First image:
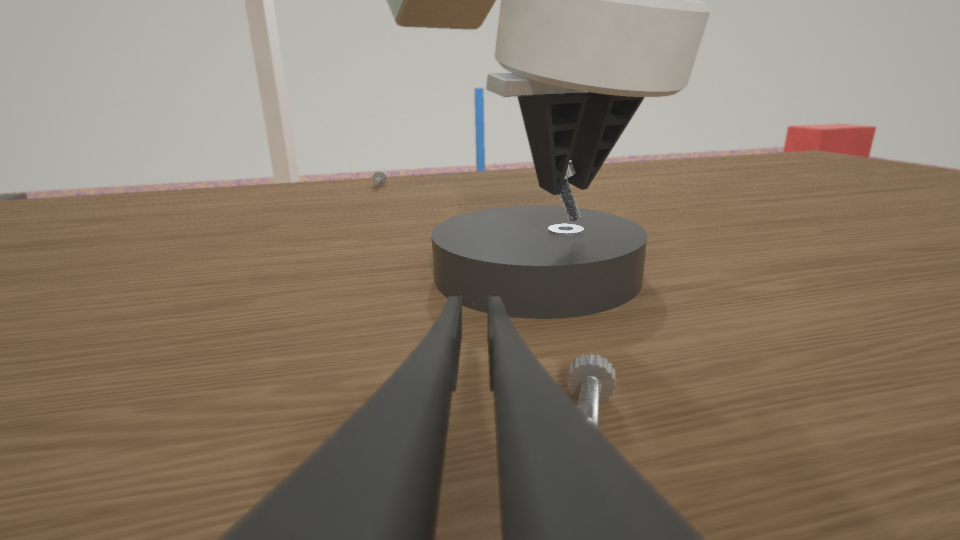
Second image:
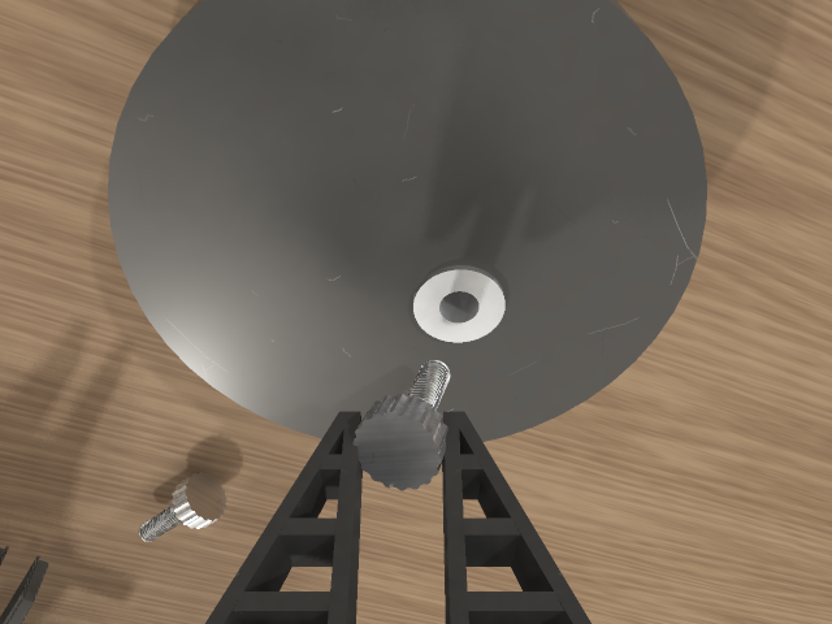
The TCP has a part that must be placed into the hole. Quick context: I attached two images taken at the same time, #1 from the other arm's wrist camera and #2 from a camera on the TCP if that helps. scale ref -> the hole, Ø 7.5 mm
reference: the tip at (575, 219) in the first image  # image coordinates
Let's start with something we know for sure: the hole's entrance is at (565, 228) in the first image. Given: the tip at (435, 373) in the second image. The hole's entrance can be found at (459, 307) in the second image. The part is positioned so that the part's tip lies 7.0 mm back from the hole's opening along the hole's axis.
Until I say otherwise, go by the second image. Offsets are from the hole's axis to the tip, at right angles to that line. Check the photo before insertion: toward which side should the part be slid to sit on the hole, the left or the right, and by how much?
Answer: The right, 5.1 mm

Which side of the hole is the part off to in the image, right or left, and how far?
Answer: Left, 5.1 mm

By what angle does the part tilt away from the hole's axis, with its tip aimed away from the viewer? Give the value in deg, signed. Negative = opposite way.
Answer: 15

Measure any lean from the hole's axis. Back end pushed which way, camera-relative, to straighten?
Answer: Away from the camera.

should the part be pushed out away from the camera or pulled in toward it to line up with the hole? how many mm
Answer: pulled in toward the camera, 9.9 mm

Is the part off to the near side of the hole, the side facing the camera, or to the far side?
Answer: far

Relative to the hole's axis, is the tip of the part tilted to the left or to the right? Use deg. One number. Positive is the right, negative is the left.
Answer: 14
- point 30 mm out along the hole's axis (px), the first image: (568, 166)
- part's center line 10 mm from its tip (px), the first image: (568, 200)
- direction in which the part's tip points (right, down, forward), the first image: [0.37, 0.89, 0.28]
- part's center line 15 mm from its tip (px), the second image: (415, 414)
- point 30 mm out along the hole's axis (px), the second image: (468, 426)
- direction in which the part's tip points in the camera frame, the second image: [0.26, -0.39, 0.89]
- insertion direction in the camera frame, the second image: [0.00, -0.62, 0.79]
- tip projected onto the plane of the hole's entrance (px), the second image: (435, 348)
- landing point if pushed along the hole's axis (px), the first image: (574, 234)

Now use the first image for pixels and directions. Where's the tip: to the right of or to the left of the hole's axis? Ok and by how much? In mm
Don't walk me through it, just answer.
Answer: 4.2 mm right
